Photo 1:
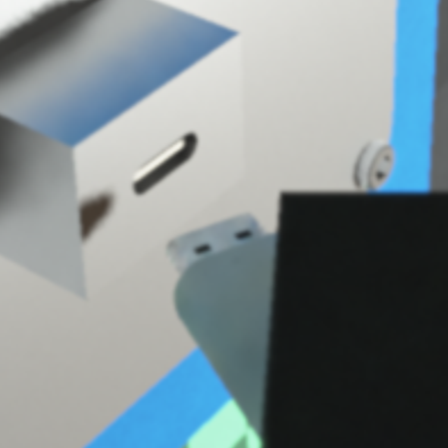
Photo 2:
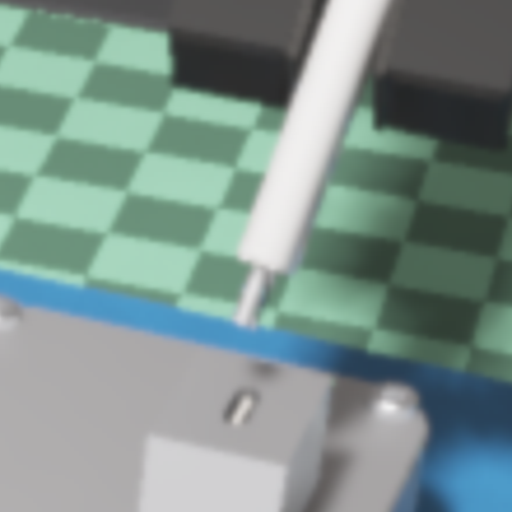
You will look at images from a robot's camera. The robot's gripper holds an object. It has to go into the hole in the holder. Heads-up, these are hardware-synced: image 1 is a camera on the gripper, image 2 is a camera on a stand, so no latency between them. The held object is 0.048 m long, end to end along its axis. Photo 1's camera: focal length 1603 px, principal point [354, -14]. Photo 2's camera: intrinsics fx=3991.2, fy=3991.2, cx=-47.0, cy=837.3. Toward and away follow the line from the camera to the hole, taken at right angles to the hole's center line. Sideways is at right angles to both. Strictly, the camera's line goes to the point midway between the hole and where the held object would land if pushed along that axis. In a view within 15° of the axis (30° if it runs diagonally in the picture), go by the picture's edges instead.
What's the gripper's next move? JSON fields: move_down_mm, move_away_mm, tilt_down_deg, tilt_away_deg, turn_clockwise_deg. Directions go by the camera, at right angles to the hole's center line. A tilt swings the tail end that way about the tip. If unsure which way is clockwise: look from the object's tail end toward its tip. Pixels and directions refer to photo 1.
{"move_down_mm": -4.0, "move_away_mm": 1.5, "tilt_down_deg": -15, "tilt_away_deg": 27, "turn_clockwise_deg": 2}
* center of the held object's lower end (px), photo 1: [211, 235]
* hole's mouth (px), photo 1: [166, 163]
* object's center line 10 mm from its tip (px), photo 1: [255, 294]
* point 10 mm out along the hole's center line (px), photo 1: [255, 203]
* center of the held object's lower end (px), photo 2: [244, 325]
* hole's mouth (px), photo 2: [241, 406]
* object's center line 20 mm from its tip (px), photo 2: [305, 159]
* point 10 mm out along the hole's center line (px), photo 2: [251, 330]
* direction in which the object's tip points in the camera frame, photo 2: [-0.34, 0.93, 0.15]
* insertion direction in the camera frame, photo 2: [-0.07, 0.80, 0.59]
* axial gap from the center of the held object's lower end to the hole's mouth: 8.2 mm
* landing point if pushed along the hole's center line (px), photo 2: [236, 387]
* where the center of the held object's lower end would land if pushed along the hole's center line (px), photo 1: [137, 200]
